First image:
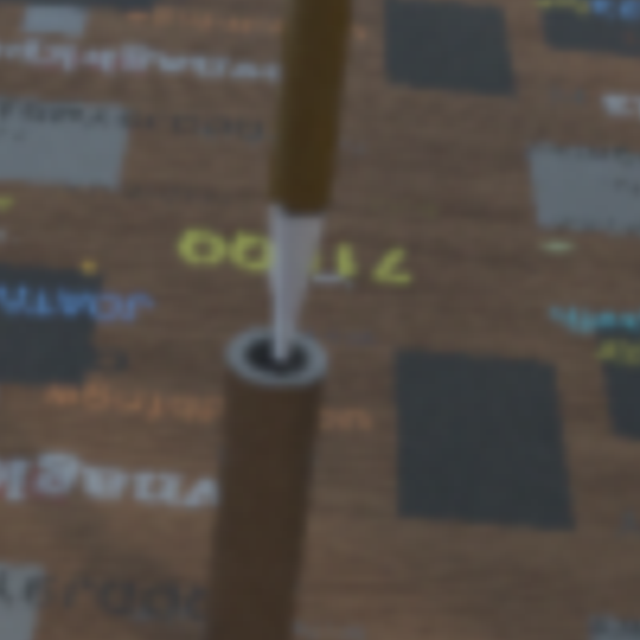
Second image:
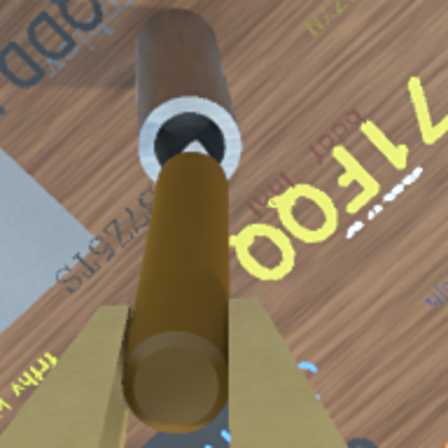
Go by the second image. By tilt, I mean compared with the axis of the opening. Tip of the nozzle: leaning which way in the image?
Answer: Right
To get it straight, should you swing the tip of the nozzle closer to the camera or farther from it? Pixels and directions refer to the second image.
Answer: closer
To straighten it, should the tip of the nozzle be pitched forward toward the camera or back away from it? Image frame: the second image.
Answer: The tip should be pitched forward toward the camera.
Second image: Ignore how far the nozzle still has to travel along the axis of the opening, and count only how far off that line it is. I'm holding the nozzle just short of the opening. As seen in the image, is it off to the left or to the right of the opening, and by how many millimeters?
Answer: To the right, 0.8 mm
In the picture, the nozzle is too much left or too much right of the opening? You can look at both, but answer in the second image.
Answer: Too much right
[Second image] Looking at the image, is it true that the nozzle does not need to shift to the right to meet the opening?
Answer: Yes
